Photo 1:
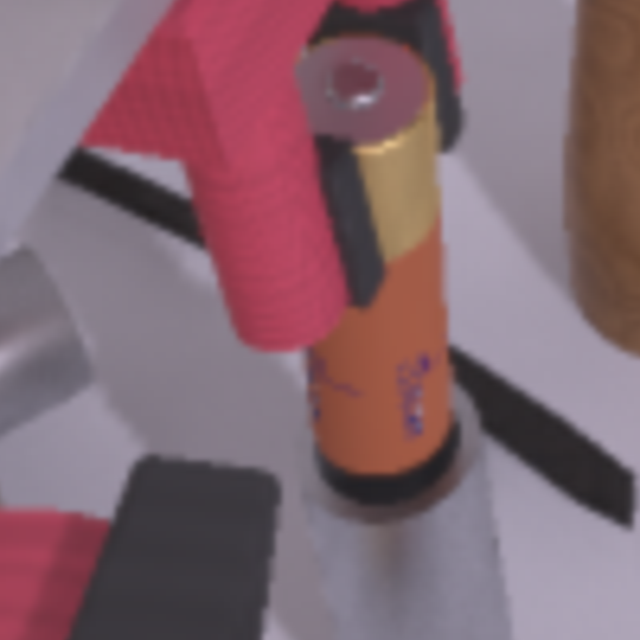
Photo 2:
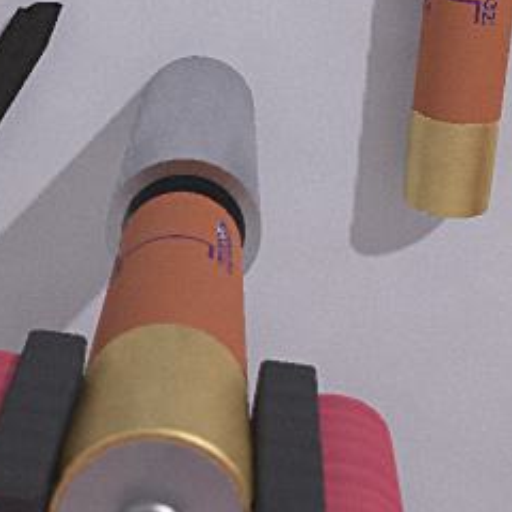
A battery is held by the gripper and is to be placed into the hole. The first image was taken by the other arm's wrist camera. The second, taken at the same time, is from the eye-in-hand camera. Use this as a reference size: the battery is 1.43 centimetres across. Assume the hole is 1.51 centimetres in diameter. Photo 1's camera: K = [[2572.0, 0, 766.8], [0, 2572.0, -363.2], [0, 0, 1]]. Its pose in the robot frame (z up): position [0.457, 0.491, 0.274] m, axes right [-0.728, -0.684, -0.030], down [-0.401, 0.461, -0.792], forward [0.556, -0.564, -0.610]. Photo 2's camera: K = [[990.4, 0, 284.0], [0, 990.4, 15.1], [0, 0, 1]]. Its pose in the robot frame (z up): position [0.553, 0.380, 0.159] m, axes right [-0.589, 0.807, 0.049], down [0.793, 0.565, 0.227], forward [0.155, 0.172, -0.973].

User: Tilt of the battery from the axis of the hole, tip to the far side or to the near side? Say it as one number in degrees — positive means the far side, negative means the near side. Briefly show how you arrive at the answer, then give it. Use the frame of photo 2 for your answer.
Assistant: If it were straight, the battery would be seen about 26° from end-on
It's seen about 22° from end-on
Its back end leans 26 - 22 = 4° to the near side, so its tip points to the far side
Answer: 4
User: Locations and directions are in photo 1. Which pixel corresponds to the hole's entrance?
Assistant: (387, 442)
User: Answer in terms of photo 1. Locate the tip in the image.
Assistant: (381, 415)
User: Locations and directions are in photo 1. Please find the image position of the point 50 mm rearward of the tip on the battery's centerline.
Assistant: (355, 90)
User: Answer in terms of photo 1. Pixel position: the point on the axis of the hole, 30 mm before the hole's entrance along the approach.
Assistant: (349, 255)
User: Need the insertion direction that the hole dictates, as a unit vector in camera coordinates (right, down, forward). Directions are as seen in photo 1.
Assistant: [0.03, 0.79, 0.61]
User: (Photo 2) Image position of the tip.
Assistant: (181, 249)
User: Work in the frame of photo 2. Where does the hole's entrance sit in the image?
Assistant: (183, 232)
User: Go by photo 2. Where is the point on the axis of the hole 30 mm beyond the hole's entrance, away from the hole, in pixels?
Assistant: (167, 373)
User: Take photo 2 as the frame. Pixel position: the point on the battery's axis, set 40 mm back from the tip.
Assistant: (159, 444)
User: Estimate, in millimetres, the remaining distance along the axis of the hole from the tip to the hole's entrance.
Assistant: 4.4 mm
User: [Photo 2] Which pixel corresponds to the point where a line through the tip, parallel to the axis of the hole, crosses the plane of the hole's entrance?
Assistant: (182, 232)
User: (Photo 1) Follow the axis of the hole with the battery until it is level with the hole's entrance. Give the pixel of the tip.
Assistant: (387, 441)
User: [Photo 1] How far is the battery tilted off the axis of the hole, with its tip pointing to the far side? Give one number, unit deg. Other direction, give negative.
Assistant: 2
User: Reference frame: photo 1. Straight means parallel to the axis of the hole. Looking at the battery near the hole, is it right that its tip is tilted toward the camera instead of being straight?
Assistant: No
